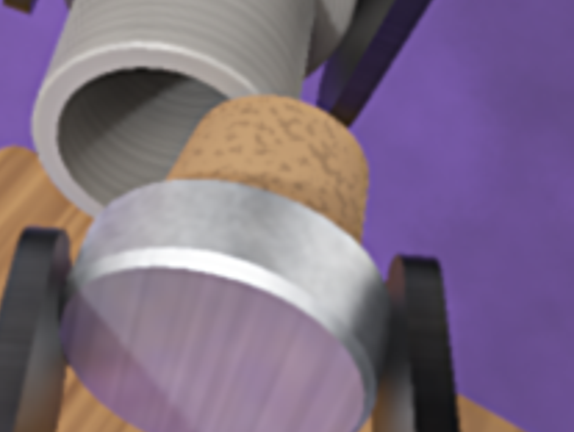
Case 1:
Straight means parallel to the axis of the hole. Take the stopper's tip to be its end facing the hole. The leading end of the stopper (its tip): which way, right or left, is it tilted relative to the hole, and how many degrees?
Right, 6°

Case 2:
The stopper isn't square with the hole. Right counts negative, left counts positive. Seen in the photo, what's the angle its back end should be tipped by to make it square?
-6°

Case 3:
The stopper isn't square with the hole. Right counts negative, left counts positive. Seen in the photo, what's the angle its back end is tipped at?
6°

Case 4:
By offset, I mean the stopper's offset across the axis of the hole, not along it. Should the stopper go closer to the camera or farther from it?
Farther

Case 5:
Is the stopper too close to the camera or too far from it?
Too close

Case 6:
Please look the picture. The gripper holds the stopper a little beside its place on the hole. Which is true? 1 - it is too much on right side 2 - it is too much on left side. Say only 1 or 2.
1

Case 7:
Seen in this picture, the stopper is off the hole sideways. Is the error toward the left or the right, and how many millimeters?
Toward the right, 14.1 mm

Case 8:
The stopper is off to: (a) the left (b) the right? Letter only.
b

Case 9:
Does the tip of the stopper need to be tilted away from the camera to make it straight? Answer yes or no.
yes
